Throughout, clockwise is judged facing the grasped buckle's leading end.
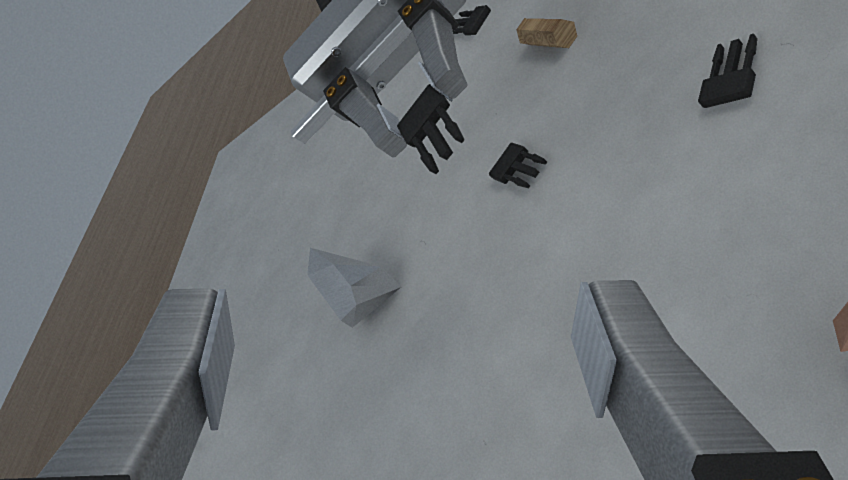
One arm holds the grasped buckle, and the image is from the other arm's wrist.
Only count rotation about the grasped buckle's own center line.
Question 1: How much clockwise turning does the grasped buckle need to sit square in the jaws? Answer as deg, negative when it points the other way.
8
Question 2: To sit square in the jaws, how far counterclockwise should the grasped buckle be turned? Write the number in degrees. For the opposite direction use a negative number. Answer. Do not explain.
-8
